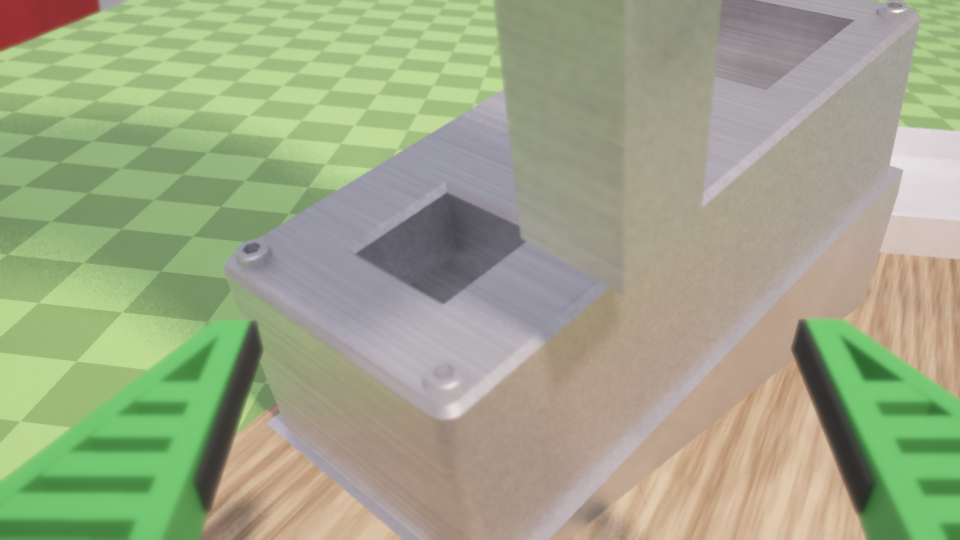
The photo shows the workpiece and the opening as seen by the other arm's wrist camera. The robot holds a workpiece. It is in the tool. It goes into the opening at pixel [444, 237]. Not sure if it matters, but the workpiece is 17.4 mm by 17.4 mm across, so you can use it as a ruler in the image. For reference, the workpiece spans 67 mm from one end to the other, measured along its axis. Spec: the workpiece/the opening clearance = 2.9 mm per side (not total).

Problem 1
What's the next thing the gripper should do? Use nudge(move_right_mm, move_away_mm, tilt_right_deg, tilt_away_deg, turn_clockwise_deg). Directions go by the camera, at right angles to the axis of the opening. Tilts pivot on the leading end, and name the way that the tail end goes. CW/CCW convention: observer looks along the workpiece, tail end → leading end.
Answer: nudge(-25.7, 28.2, 0, 7, 0)
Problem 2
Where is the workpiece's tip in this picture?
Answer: (610, 230)
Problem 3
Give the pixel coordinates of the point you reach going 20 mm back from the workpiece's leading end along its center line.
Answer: (609, 111)
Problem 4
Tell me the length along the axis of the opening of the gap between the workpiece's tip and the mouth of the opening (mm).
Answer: 18.5
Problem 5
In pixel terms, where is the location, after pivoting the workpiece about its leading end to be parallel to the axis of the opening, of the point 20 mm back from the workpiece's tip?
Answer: (606, 100)
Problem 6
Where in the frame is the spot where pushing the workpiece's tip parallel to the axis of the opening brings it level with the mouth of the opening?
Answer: (613, 328)
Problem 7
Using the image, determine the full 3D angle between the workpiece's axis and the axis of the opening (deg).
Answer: 7
